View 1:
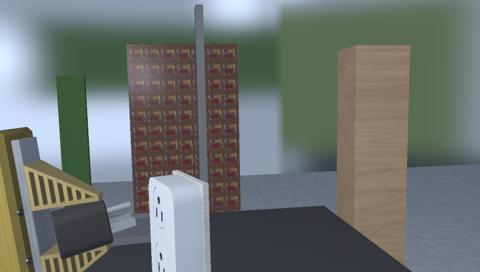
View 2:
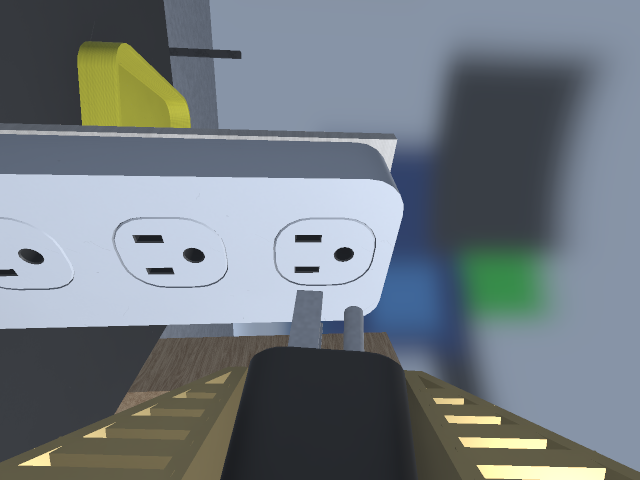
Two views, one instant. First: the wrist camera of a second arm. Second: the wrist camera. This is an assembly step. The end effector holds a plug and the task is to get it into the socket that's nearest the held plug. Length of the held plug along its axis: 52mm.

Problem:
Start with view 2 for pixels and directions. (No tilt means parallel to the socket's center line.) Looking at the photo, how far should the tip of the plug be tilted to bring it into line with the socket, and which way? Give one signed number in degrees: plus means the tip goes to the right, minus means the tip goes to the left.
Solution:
-8.2°
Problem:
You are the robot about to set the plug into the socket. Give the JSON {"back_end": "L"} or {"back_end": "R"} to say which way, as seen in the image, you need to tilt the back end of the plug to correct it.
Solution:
{"back_end": "R"}
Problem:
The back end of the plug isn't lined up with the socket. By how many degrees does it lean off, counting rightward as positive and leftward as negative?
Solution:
-8.2°
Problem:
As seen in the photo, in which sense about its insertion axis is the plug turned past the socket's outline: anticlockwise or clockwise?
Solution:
anticlockwise
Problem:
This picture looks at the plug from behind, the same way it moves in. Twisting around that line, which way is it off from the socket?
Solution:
Counterclockwise.
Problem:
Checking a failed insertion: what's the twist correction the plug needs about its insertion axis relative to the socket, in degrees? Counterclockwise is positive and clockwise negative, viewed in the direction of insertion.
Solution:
-3.3°
